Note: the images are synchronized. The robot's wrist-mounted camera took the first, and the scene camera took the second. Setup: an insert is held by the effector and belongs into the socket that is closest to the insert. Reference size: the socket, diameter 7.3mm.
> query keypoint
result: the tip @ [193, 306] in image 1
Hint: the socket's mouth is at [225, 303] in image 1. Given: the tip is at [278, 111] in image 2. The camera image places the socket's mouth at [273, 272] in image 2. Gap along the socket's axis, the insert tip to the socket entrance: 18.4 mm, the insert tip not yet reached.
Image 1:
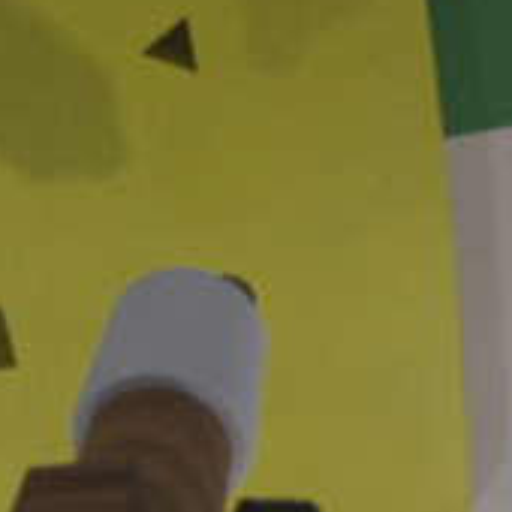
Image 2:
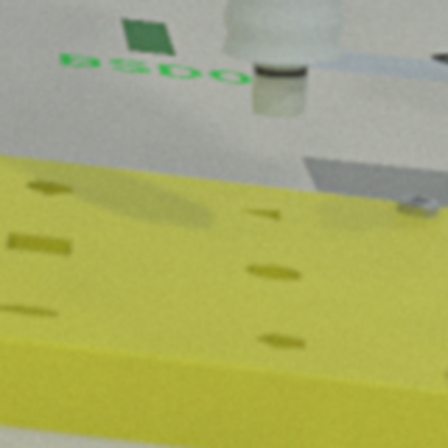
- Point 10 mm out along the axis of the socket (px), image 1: [225, 340]
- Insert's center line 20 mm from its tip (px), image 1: [169, 408]
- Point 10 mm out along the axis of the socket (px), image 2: [285, 194]
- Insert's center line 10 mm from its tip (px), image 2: [283, 31]
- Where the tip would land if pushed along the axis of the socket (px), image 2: [256, 254]
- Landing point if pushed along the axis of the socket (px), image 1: [196, 242]

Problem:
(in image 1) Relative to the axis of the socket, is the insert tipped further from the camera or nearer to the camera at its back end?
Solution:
Further

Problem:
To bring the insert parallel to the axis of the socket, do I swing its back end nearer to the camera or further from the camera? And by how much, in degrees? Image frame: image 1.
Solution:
Nearer, 2 degrees

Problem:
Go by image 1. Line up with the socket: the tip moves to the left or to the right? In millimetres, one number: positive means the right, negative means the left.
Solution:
+3

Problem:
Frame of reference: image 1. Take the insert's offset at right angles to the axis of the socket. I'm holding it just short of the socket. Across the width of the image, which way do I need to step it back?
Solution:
To the right.

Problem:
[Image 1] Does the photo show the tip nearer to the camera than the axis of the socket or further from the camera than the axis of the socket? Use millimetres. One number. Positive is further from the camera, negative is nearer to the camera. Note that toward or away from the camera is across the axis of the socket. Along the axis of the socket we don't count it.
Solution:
-8

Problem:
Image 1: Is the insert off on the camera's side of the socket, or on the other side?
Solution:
the camera's side

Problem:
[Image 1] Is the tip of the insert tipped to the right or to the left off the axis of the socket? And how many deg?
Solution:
Right, 5 degrees
